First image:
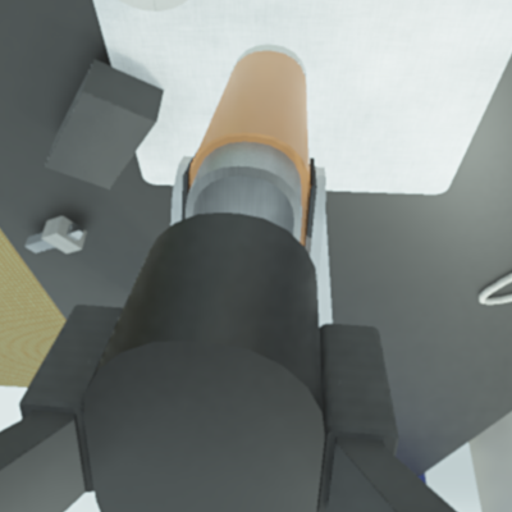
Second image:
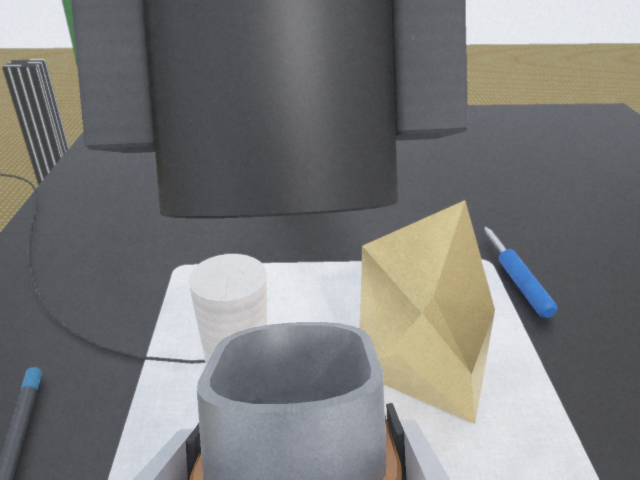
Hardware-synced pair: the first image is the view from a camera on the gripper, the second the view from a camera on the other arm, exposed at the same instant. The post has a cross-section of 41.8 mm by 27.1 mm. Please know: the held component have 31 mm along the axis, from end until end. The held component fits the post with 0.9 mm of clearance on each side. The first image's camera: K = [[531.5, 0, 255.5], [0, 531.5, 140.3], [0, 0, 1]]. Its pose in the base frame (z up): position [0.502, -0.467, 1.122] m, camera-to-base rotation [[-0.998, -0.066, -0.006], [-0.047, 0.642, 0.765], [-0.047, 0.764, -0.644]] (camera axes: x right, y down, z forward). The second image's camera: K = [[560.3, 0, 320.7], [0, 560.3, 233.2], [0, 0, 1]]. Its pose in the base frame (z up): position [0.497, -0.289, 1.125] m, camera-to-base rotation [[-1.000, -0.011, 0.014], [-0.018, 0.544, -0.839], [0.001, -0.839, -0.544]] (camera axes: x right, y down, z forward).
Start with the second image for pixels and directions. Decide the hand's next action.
It's lined up and straight, so slide it straight on.

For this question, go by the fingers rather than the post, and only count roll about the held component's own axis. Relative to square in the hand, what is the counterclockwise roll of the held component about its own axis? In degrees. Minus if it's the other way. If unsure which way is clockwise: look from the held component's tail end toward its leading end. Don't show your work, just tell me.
0
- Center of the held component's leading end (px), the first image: (230, 317)
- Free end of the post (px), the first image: (242, 245)
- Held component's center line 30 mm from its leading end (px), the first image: (204, 461)
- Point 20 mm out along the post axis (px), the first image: (232, 301)
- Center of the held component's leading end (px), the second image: (284, 204)
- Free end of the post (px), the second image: (292, 356)
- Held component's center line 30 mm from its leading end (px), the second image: (273, 5)
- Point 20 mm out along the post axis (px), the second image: (285, 233)
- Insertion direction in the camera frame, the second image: [0.05, 0.99, 0.11]
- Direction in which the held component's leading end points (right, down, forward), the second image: [0.05, 0.99, 0.11]
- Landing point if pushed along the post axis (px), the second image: (292, 356)
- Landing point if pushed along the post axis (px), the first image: (242, 245)
